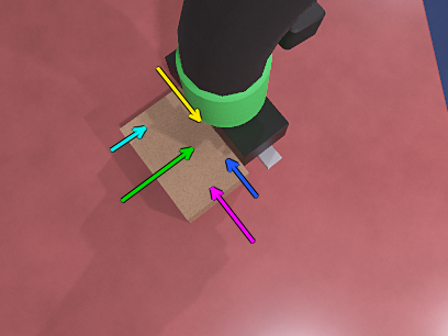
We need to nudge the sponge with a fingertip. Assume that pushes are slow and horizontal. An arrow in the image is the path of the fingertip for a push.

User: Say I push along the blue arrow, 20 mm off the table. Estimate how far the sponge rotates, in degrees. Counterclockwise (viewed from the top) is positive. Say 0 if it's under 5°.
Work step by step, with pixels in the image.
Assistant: The push goes from (256, 196) to (228, 160).
In the image, it goes mostly up.
The center of mass is at (184, 154).
The push's line passes right of the center of mass.
Pushing up, right of the center of mass, turns it counterclockwise.
Answer: 13
